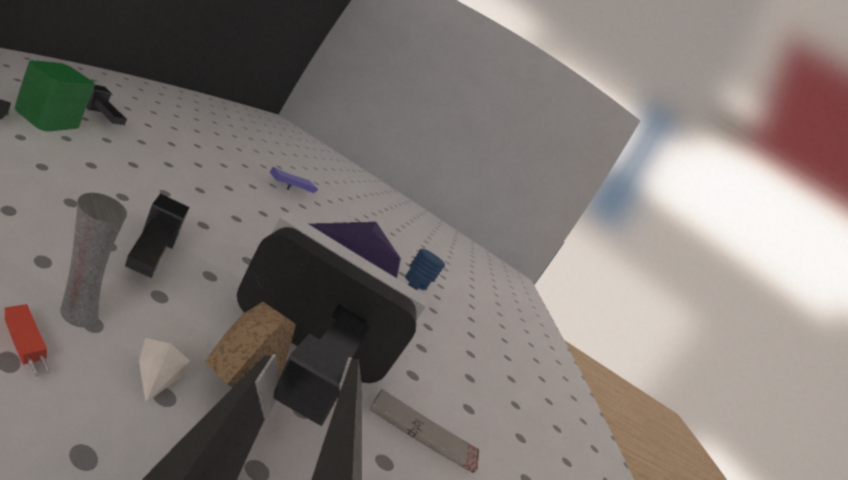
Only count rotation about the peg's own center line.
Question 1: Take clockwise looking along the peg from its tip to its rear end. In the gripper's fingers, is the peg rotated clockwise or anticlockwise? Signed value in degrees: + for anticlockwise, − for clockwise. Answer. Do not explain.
29.2
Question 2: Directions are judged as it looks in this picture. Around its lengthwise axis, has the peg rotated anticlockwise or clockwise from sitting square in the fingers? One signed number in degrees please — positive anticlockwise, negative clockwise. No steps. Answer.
-29.2
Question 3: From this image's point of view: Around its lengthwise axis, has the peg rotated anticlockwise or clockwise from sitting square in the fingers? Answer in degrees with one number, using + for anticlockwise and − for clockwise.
-29.2
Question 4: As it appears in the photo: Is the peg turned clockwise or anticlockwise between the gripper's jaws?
Clockwise
